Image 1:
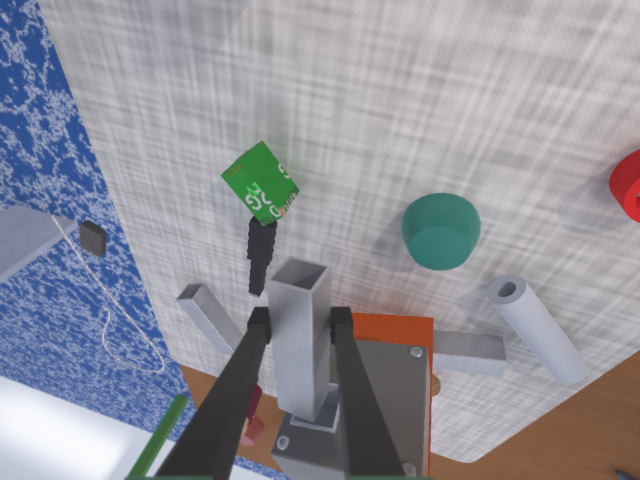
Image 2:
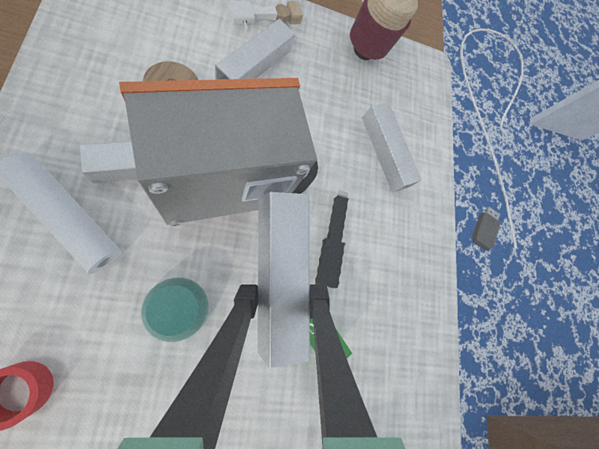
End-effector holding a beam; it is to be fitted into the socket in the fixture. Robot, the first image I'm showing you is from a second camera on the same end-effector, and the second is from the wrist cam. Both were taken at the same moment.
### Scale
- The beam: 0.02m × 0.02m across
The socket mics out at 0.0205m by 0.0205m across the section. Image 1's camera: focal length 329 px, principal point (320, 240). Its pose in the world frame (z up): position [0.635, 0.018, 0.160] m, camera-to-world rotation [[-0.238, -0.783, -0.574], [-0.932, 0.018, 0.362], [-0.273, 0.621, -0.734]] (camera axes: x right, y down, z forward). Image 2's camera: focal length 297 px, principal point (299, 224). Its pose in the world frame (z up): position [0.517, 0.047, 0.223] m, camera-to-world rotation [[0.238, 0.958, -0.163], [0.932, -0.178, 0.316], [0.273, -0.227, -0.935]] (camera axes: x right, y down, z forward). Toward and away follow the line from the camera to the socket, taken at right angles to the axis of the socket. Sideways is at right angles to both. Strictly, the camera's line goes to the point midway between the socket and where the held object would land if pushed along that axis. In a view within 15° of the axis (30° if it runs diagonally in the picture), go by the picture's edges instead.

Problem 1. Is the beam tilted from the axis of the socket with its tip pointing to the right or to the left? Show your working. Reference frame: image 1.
Tip at (304, 398)
50 mm back along its center line: (301, 323)
If it were straight, that would be at (272, 337)
The difference has a component of 32.1 px to the right
At about 2.4 px/mm, that's 32.1 / 2.4 = 13.4 mm
Its rear end leans asin(13.4 / 50) = 16° that way, so its tip points to the left
Final answer: Left

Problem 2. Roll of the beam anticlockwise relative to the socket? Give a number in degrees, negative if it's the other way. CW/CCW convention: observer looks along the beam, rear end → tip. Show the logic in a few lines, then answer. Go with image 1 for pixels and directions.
Across its tip, its midline runs from (286, 391) to (322, 405)
Matched to the socket, that would run from (285, 392) to (323, 403)
So it's rolled about 6° clockwise
Final answer: -6

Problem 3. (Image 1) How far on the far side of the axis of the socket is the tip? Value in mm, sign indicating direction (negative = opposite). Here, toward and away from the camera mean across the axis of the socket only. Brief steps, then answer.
Image 1: tip at (304, 398), socket at (318, 403)
Image 2: tip at (283, 196), socket at (268, 190)
Let g be the gap along the axis, d the offset away from image 1's camera, and s the offset to the right in image 1
s ≈ -5.0 mm
In image 1 it looks 5.6 mm out along the axis: 0.51 g + 0.86 d + 0.02 s = 5.6
In image 2 it looks 4.1 mm out along the axis: 0.96 g + 0.26 d + 0.14 s = 4.1
Solving: g = 3.8 mm, d = 4.4 mm
Final answer: 4.4

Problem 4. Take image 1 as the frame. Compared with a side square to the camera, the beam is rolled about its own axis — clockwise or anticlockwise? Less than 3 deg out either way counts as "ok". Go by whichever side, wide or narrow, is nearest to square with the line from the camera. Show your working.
Across its tip, its midline runs from (286, 391) to (322, 405)
Square to the camera, that would run from (284, 399) to (323, 396)
So it's rolled about 27° clockwise
Final answer: Clockwise

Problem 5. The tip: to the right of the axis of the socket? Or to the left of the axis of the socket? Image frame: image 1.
Left

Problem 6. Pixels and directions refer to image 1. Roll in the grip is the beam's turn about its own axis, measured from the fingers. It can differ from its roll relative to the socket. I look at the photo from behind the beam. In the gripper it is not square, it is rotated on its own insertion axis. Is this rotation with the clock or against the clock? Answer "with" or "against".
with

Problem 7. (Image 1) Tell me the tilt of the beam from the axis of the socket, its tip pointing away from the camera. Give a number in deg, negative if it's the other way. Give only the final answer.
0
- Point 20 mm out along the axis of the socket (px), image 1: (308, 382)
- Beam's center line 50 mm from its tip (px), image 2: (282, 299)
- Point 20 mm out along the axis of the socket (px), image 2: (277, 230)
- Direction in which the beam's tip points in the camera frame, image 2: [0.00, -1.00, 0.04]
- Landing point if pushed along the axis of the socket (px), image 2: (281, 188)
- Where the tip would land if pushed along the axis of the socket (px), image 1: (306, 401)
